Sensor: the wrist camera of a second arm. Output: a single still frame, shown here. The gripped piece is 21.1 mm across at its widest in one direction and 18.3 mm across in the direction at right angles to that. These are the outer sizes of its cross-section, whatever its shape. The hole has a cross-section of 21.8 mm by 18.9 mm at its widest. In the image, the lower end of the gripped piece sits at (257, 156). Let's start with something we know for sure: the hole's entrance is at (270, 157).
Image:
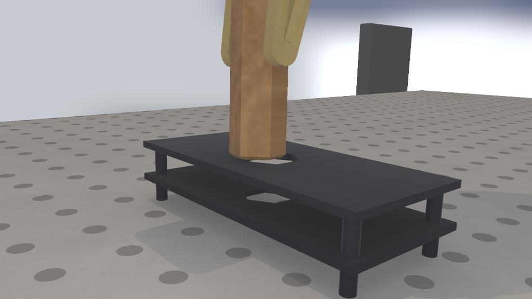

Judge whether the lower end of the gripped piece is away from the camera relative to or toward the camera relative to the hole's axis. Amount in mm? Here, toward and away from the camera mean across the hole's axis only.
toward, 2 mm

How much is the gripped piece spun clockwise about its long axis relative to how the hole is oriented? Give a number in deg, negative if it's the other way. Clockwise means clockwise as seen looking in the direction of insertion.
-16

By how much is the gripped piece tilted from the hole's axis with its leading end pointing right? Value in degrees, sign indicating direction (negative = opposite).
0

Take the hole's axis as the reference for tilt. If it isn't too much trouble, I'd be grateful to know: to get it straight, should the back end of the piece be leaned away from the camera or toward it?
Toward

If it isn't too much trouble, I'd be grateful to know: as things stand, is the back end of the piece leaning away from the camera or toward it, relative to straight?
Away

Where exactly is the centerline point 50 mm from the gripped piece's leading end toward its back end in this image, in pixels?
(260, 18)

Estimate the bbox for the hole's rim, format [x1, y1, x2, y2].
[244, 151, 297, 163]

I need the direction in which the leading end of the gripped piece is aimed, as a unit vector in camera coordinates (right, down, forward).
[-0.02, 0.99, 0.12]

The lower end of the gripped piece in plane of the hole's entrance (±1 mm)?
yes

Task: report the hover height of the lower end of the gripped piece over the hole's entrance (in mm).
1 mm

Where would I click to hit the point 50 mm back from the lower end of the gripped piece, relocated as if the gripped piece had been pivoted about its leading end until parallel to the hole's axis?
(259, 17)

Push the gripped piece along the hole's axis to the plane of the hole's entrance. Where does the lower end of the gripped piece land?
(257, 158)

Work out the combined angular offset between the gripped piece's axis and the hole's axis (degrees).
4 degrees
